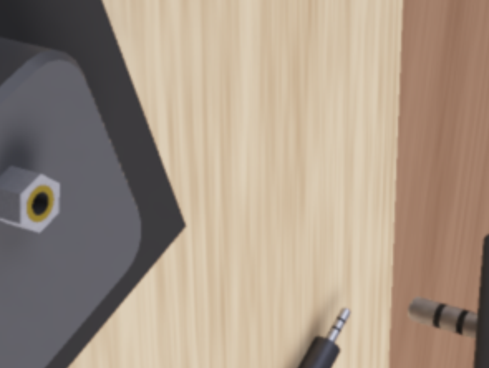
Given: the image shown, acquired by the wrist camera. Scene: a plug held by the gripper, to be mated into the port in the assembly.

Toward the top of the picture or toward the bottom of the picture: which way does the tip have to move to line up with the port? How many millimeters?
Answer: down, 0.3 mm
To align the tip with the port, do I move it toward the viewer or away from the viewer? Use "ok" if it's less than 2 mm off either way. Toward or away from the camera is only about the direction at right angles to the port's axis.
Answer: ok
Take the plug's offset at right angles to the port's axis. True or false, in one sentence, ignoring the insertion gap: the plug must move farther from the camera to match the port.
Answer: True, it must move farther from the camera.
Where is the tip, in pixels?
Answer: (411, 307)
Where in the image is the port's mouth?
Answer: (40, 203)
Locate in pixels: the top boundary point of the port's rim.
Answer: (44, 191)
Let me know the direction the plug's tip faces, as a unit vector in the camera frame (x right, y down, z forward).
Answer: [-0.91, -0.23, 0.34]
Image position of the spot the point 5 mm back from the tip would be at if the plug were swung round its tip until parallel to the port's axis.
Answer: (443, 316)
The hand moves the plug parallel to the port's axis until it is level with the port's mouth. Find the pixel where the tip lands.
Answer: (36, 200)
